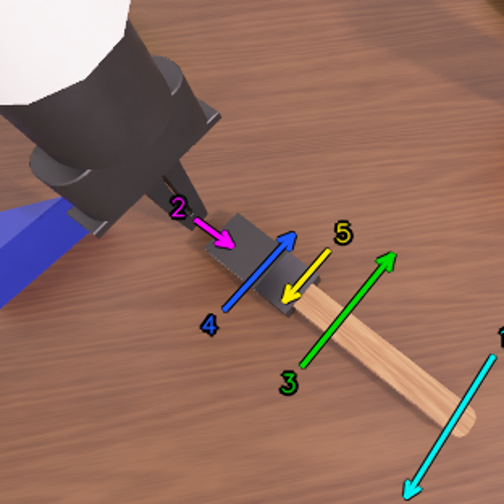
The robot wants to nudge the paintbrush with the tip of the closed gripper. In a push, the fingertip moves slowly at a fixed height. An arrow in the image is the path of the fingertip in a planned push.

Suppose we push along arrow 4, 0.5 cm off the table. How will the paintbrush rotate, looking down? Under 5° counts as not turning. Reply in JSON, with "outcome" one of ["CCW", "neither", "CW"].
{"outcome": "CW"}
